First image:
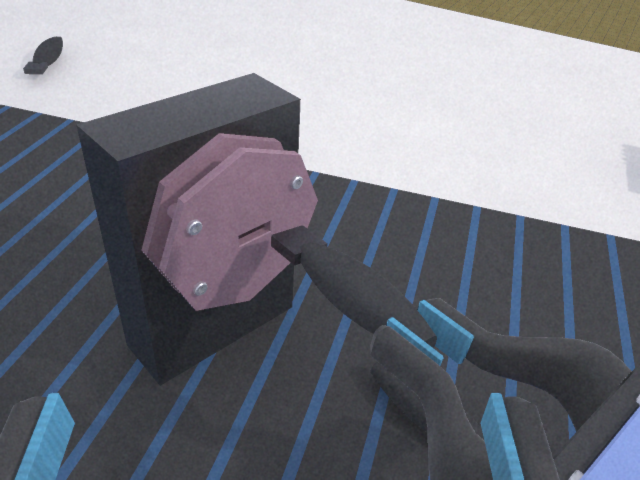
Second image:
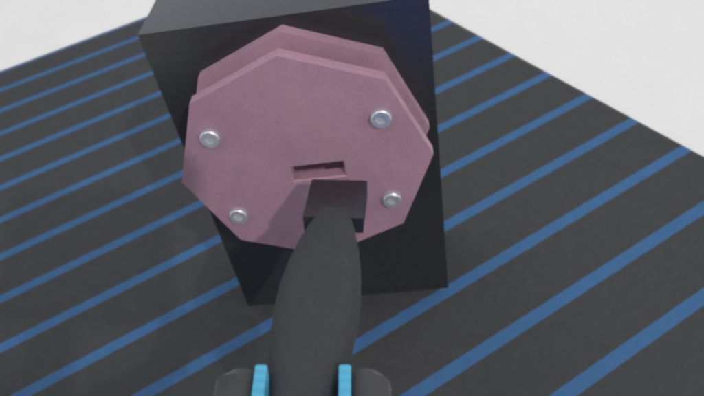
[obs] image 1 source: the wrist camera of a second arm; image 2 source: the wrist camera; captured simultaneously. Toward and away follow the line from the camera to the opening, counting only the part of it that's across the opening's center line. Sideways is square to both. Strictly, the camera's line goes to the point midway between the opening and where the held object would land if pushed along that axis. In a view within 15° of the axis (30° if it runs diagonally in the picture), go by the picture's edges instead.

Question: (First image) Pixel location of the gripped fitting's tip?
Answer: (286, 235)
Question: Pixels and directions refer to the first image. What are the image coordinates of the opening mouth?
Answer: (255, 233)
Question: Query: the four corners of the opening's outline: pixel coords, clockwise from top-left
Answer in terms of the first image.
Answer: (239, 236), (270, 221), (270, 231), (239, 246)
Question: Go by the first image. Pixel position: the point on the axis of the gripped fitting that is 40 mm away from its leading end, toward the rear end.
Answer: (366, 297)
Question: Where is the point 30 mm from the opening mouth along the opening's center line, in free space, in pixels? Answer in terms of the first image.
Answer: (314, 281)
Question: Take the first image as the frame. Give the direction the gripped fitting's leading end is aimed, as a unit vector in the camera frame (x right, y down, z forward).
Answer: [-0.61, -0.45, 0.65]
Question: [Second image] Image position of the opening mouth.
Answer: (318, 171)
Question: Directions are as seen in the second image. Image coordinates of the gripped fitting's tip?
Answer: (340, 186)
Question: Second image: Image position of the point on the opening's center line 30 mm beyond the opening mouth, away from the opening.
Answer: (312, 262)
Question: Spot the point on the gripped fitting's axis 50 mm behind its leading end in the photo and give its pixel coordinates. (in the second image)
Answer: (308, 361)
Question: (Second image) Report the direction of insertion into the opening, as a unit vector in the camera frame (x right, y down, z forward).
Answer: [0.00, -0.67, 0.74]
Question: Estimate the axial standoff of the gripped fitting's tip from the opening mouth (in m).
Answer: 0.0093 m
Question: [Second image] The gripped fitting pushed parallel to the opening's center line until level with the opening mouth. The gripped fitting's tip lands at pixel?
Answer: (340, 161)
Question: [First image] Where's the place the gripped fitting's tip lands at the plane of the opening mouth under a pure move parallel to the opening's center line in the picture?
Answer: (269, 221)
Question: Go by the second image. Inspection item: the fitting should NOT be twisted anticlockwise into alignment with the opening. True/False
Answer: False
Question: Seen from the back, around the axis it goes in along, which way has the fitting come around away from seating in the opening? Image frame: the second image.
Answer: Clockwise
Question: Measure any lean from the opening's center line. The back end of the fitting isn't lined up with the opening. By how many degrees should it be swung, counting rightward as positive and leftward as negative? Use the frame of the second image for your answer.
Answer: +6°
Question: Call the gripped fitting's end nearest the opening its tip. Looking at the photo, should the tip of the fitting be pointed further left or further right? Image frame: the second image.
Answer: It should be pointed further left.
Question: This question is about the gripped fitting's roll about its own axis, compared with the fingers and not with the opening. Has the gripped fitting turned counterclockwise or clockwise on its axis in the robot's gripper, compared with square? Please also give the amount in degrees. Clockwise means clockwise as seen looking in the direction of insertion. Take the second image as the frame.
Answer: counterclockwise, 2 degrees
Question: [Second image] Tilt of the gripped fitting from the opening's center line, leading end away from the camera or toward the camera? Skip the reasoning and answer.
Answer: away
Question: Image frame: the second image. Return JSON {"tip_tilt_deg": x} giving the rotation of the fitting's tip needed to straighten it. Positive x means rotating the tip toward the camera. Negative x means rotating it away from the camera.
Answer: {"tip_tilt_deg": 4}
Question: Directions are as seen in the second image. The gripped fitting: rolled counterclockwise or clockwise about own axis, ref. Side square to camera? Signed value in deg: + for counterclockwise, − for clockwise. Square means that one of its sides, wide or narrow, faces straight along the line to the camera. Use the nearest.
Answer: 11
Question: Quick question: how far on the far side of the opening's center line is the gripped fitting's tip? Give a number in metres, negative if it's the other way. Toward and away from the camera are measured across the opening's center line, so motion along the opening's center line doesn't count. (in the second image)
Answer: -0.0035
